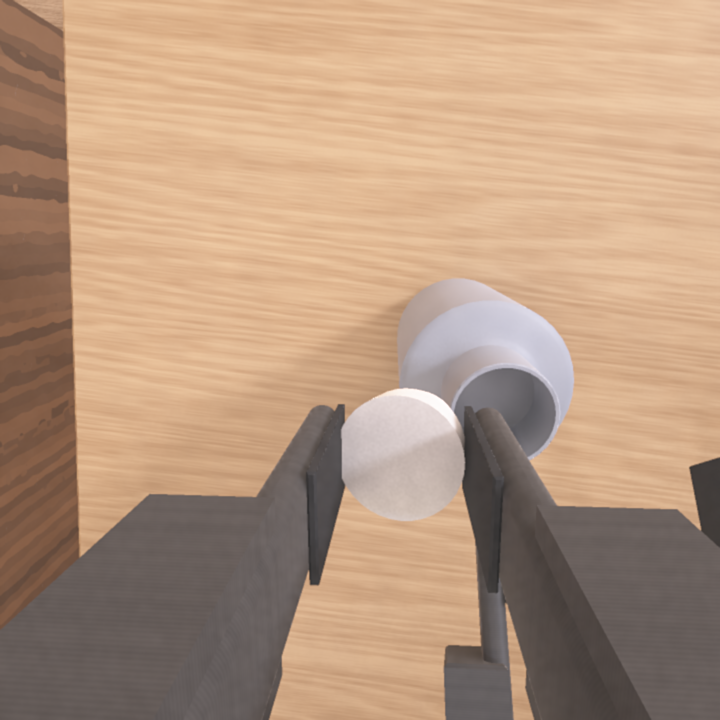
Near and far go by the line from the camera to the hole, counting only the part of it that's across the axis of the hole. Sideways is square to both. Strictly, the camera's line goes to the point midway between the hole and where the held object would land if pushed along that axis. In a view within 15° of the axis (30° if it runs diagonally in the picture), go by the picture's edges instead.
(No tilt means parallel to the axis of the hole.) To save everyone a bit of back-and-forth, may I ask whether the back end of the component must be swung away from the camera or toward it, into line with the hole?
Away
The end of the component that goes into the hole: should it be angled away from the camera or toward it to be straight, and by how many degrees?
Toward the camera, 9°
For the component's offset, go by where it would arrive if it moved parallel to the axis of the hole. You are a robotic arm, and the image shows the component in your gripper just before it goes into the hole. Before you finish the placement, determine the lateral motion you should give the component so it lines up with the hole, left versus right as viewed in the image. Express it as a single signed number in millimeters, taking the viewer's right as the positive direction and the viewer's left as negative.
+23 mm
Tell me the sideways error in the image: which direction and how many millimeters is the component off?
Left, 23 mm
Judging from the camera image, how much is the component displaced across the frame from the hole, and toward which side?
23 mm toward the left
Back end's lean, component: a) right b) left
b
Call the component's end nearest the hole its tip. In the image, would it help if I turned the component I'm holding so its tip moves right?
No
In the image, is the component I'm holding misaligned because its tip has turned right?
Yes
